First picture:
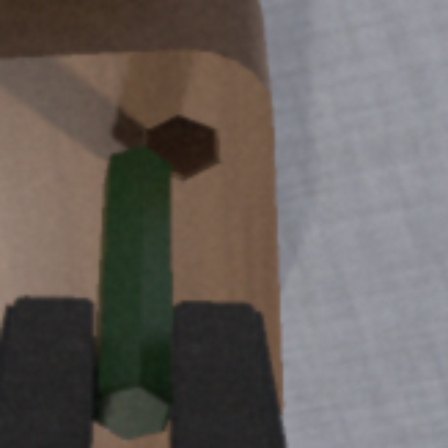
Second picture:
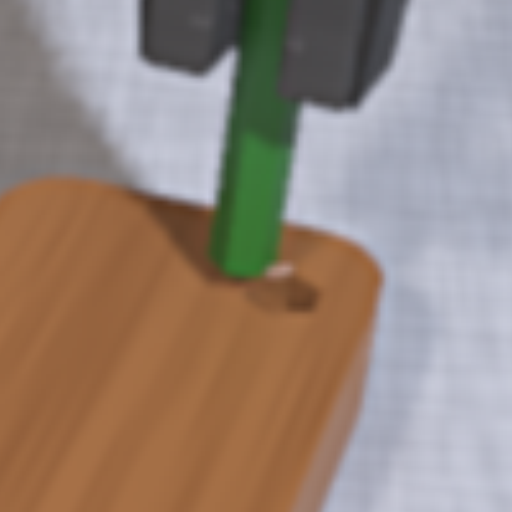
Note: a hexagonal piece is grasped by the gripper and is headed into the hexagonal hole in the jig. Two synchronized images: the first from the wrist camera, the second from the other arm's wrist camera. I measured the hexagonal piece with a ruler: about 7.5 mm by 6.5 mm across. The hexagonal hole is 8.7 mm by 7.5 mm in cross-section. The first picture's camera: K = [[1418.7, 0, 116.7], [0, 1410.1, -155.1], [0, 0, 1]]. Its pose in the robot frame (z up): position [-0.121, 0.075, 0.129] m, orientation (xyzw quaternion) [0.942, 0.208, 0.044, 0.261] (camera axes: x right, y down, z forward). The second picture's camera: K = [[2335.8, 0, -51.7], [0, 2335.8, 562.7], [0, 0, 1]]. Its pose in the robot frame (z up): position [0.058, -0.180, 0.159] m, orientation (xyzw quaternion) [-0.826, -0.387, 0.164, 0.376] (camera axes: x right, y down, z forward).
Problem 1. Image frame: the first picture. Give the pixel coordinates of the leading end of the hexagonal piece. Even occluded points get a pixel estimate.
x=137, y=170
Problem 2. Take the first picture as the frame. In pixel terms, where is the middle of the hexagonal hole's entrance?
x=180, y=147
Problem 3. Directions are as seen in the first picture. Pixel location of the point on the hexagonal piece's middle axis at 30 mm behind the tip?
x=132, y=394
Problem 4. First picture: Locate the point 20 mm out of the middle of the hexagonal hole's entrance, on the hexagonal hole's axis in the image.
x=182, y=295
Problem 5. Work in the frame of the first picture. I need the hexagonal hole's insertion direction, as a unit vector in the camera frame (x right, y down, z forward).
[0.03, -0.51, 0.86]
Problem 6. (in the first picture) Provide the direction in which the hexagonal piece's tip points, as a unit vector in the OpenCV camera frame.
[0.03, -0.43, 0.90]
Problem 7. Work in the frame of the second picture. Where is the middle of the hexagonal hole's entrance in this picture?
x=281, y=290
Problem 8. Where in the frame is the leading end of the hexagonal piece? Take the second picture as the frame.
x=241, y=264
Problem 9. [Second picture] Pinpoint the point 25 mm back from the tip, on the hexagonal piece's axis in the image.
x=274, y=44
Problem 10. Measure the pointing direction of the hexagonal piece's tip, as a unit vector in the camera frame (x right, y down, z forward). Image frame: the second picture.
[-0.05, 0.80, 0.60]
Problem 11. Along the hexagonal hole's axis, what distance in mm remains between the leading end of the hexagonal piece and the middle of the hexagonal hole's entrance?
2.5 mm
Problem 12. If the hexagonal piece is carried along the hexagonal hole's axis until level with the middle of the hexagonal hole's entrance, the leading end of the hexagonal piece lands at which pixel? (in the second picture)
x=239, y=284
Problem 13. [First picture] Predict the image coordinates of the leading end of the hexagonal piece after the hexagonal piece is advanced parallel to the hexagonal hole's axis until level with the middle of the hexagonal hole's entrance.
x=137, y=153
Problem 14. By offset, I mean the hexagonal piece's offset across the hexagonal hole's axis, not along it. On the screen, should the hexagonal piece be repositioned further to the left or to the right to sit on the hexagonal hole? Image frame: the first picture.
It should be repositioned further to the right.
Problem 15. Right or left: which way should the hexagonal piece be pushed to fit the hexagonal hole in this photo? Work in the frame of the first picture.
It should be pushed to the right.
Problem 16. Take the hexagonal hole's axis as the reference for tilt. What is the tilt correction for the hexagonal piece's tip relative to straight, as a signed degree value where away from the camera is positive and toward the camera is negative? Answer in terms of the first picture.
-5°
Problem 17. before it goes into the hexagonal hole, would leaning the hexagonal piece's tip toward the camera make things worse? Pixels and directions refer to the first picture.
no
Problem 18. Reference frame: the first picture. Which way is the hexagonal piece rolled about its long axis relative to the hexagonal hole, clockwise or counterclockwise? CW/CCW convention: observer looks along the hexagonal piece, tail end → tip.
clockwise
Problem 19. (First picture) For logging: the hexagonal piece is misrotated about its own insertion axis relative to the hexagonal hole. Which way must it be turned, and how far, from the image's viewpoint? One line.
counterclockwise 15 degrees
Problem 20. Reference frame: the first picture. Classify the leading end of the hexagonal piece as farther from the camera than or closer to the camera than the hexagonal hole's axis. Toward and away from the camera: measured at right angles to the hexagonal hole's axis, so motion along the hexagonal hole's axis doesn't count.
farther
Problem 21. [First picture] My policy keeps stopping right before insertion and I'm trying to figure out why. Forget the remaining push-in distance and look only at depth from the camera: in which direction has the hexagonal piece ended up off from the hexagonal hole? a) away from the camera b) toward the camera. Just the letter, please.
a
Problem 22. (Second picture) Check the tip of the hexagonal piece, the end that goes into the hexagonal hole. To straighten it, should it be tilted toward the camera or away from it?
Away from it
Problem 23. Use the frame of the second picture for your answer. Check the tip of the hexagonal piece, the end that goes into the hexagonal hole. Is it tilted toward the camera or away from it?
Toward the camera
